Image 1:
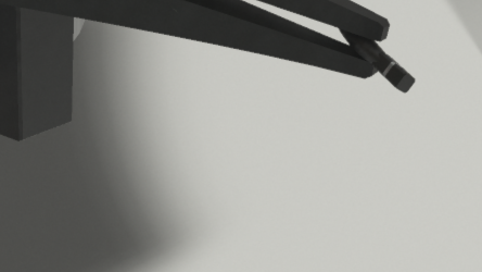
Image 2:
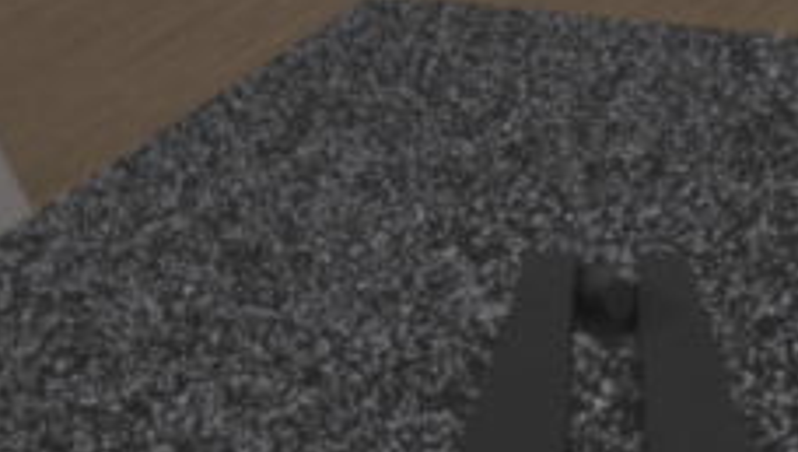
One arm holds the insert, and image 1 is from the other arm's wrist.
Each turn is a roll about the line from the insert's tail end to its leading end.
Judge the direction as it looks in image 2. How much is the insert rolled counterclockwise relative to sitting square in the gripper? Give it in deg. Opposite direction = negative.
23
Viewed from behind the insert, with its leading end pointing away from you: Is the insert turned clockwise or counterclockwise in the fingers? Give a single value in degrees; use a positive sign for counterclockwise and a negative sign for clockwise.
23
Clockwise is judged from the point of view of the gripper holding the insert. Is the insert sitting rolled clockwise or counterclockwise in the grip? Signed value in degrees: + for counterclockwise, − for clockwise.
23
